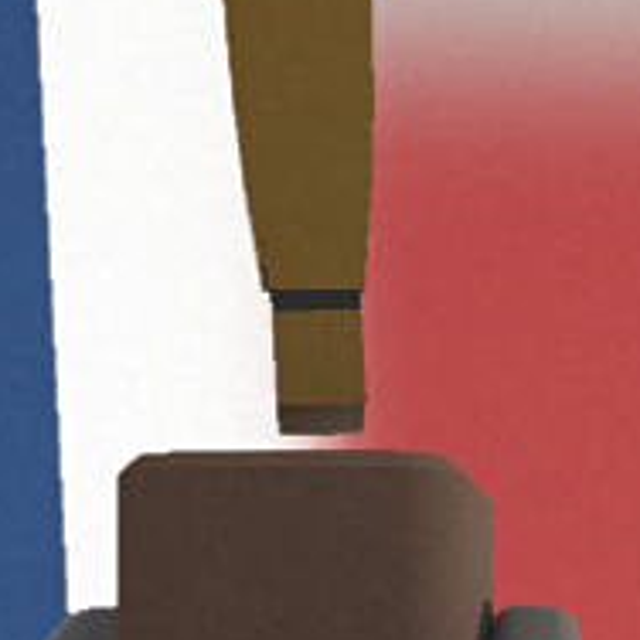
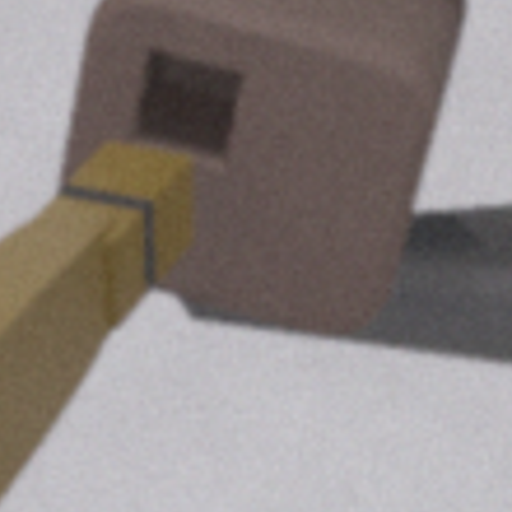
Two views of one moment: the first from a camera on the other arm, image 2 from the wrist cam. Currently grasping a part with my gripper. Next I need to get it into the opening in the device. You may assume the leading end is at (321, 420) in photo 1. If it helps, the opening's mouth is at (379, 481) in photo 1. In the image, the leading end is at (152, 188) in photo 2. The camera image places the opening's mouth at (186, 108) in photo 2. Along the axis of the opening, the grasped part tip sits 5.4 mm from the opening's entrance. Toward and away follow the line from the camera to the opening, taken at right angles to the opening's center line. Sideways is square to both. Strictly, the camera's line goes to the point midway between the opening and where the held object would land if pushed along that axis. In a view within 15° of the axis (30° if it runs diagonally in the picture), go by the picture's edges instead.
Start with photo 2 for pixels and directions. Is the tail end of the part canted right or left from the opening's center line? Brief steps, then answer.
Leading end at (152, 188)
20 mm back along its center line: (50, 302)
If it were straight, that would be at (101, 297)
The difference has a component of 44.6 px left
At about 13.13 px/mm, that's 44.6 / 13.13 = 3.4 mm
Its tail end leans asin(3.4 / 20) = 10° that way, so its leading end points right
=> Left
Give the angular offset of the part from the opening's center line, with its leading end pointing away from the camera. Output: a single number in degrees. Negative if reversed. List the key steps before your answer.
If it were straight, the part would be seen about 27° from end-on
It's seen about 36° from end-on
Its tail end leans 36 - 27 = 9° farther from the camera, so its leading end points closer to the camera
=> -9
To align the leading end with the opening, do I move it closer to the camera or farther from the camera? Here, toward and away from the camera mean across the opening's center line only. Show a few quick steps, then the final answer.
Photo 2: leading end at (152, 188), opening at (186, 108)
Photo 1: leading end at (321, 420), opening at (379, 481)
Let g be the gap along the axis, d the offset away from photo 2's camera, and s the offset to the right in photo 2
s ≈ 0.3 mm
In photo 2 it looks 7.0 mm out along the axis: 0.42 g + 0.91 d = 7.0
In photo 1 it looks 5.1 mm out along the axis: 0.99 g - 0.05 d + 0.11 s = 5.1
Solving: g = 5.4 mm, d = 5.2 mm
=> Closer
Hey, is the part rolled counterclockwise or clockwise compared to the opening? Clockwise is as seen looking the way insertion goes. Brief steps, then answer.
Across its leading end, its midline runs from (110, 181) to (195, 196)
Matched to the opening, that would run from (111, 172) to (194, 205)
So it's rolled about 12° counterclockwise
=> Counterclockwise
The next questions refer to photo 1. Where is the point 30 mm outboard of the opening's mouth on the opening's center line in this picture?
(380, 134)
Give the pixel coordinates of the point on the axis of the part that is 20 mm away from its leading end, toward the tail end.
(308, 208)
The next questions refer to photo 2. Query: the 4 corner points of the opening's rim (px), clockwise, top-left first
(149, 51), (242, 77), (222, 164), (131, 139)
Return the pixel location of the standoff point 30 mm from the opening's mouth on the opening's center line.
(111, 266)
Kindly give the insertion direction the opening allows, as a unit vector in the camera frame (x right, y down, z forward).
[0.17, -0.60, 0.79]
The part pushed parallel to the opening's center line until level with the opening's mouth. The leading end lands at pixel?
(165, 162)
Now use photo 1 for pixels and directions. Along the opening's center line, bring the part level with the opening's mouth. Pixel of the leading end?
(321, 482)
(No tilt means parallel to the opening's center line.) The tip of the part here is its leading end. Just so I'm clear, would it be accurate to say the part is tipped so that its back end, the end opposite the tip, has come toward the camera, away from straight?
No
